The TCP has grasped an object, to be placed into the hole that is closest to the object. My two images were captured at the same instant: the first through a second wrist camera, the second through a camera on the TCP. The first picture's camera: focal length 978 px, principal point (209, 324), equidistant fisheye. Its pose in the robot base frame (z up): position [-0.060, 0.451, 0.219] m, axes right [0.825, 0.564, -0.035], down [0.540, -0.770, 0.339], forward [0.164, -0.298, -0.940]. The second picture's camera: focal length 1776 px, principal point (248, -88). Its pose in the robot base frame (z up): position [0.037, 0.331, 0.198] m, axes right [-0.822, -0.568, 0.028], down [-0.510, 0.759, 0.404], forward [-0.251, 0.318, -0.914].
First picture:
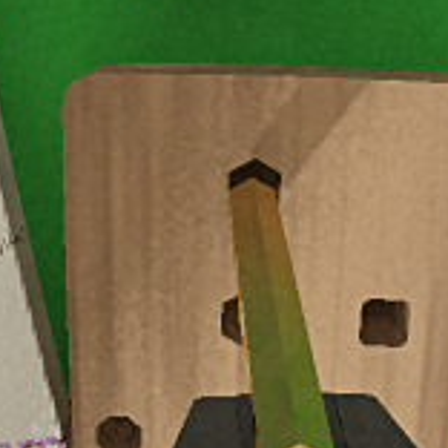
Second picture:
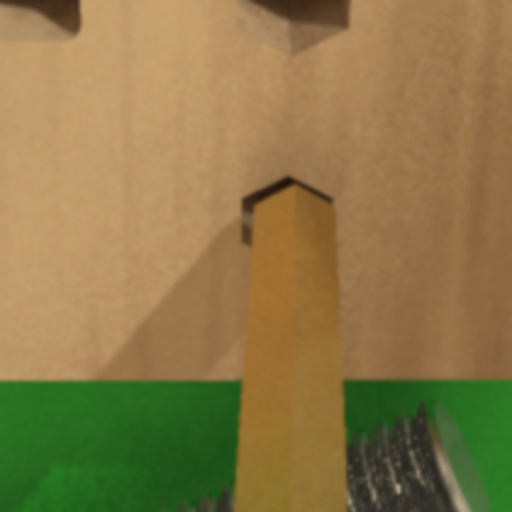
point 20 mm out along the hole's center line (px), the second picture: (296, 329)
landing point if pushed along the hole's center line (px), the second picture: (293, 205)
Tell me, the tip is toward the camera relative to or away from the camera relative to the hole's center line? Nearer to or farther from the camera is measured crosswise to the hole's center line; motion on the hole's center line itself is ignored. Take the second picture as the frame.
toward
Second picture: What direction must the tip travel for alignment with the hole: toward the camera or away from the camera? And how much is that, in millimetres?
2 mm away
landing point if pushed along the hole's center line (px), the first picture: (251, 196)
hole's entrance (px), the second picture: (286, 220)
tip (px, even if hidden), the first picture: (251, 201)
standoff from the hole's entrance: 4 mm
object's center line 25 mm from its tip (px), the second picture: (293, 332)
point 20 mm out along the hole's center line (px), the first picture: (255, 209)
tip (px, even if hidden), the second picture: (294, 224)
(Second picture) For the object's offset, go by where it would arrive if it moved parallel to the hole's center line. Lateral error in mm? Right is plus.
1 mm
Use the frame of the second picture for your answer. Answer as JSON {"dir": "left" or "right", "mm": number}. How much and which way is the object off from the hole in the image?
{"dir": "right", "mm": 1}
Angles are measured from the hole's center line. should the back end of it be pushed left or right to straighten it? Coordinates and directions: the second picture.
right
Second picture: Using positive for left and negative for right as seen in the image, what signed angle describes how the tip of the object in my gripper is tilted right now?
-3°
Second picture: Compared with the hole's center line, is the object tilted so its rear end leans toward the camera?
yes
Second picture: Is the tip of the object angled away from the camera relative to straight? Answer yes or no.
yes
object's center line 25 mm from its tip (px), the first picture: (260, 254)
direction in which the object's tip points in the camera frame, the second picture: [0.03, -0.25, 0.97]
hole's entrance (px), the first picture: (254, 187)
